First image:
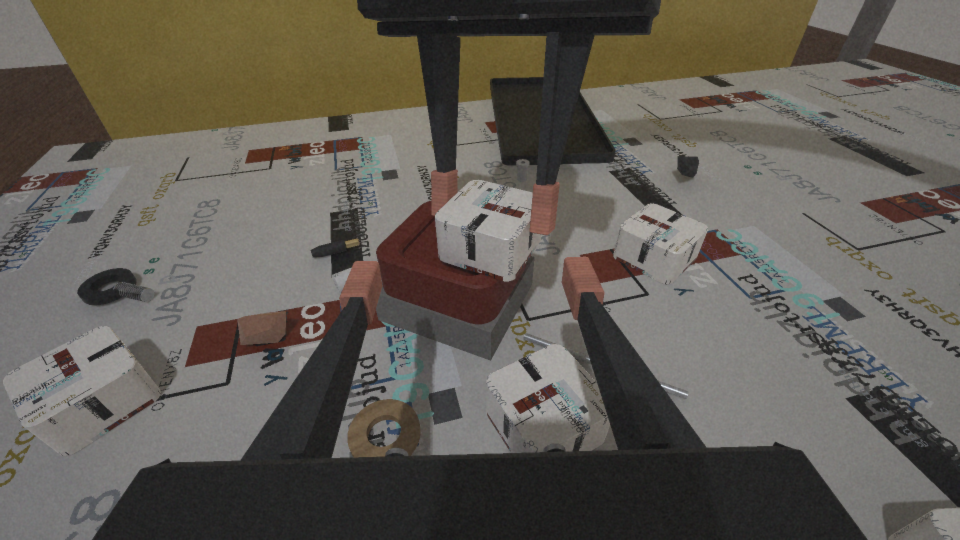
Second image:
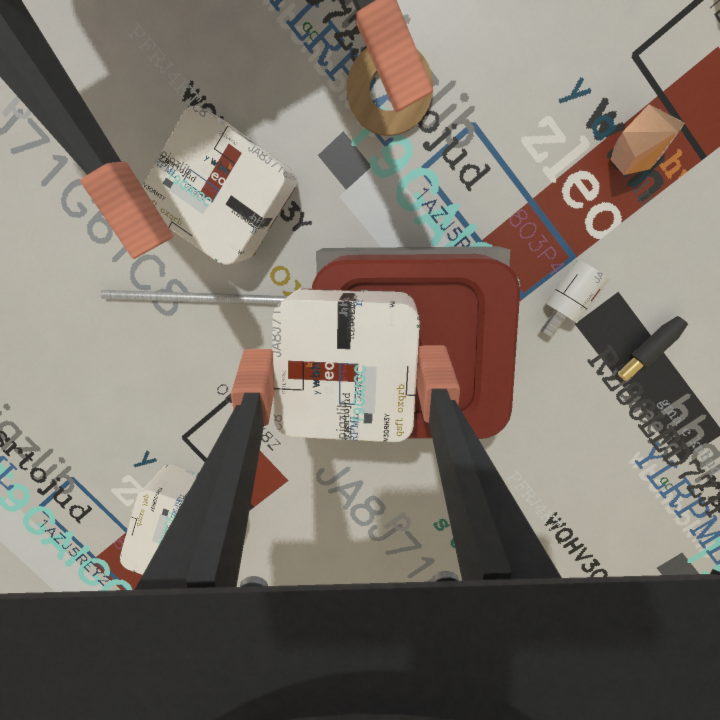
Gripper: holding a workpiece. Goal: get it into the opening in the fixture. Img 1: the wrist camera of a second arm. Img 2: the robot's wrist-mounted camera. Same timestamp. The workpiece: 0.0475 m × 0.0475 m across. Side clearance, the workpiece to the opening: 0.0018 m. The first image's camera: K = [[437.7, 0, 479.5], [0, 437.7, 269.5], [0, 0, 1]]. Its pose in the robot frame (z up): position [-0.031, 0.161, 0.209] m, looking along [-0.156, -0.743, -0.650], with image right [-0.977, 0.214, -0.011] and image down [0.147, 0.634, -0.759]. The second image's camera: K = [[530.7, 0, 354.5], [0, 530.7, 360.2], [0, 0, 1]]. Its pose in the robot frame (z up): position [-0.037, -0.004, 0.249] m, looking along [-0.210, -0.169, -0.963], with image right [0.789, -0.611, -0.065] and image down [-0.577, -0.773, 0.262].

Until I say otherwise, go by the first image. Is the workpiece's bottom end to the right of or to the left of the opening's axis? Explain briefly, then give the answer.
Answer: Leading end at (490, 247), opening at (456, 239)
Gap along the axis ≈ 0.1 mm
Pushed straight in, it lands at (490, 247)
Its miss has a component of 34.3 px right
Scale that way ≈ 1.7 px/mm
Offset = 34.3 / 1.7 = 20.2 mm
=> Right
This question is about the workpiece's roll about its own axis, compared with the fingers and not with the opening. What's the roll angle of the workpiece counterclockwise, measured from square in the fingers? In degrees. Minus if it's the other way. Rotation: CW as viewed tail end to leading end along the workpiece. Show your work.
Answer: Across its leading end, its midline runs from (455, 236) to (528, 259)
Square in the fingers, that would run from (454, 237) to (529, 258)
So it's rolled about 2° clockwise
=> -2
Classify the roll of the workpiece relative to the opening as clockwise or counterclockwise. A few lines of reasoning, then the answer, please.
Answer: Across its leading end, its midline runs from (455, 236) to (528, 259)
Matched to the opening, that would run from (454, 237) to (529, 258)
So it's rolled about 2° clockwise
=> Clockwise
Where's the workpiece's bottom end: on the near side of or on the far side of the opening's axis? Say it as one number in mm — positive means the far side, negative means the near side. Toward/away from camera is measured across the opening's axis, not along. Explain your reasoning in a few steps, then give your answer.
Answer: The first image: leading end at (490, 247), opening at (456, 239)
The second image: leading end at (350, 352), opening at (408, 351)
Let g be the gap along the axis, d the offset away from the first image's camera, and s the offset to the right in the first image
s ≈ 20.2 mm
In the first image it looks -5.9 mm out along the axis: 0.8 g + 0.59 d - 0.03 s = -5.9
In the second image it looks -2.4 mm out along the axis: 0.25 g + 0.92 d + 0.3 s = -2.4
Solving: g = 0.2 mm, d = -9.3 mm
=> -9.3
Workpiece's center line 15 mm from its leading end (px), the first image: (491, 226)
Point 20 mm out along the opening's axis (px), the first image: (454, 210)
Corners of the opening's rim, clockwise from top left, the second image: (339, 283), (480, 282), (474, 415), (342, 413)
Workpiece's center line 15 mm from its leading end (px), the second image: (347, 362)
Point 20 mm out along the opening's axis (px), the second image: (410, 365)
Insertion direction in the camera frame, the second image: [0.06, -0.26, 0.96]
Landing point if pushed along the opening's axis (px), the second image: (350, 352)
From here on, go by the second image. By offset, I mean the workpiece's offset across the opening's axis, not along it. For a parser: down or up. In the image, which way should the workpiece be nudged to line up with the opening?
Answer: up
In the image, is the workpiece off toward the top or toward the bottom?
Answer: Bottom
